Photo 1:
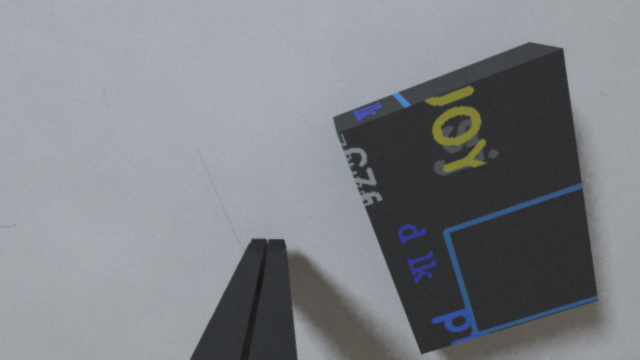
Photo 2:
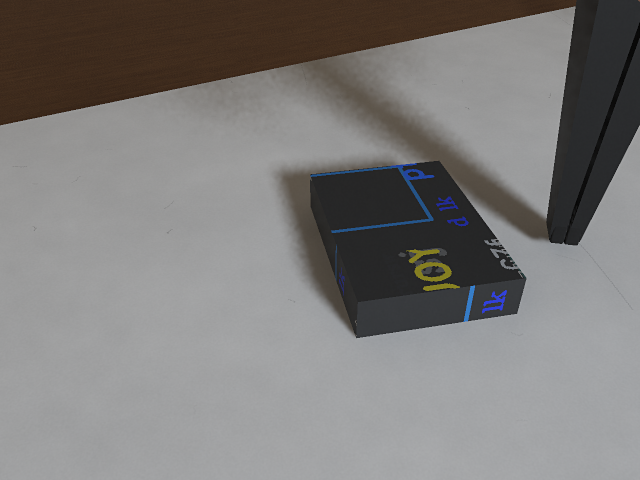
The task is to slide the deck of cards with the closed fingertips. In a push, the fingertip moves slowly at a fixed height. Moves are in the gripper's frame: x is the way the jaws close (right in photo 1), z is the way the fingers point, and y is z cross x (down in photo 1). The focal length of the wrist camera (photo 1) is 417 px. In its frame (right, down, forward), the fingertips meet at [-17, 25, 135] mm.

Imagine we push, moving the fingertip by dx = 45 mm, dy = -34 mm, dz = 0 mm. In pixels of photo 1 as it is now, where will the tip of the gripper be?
[418, 160]

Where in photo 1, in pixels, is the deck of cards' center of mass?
[470, 212]

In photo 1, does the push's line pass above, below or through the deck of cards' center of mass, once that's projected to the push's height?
Above it

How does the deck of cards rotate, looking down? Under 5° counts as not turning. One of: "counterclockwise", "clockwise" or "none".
clockwise

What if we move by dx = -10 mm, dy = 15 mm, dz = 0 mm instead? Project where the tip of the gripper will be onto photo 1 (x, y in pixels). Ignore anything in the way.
[239, 293]

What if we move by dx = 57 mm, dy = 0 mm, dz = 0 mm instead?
[442, 258]
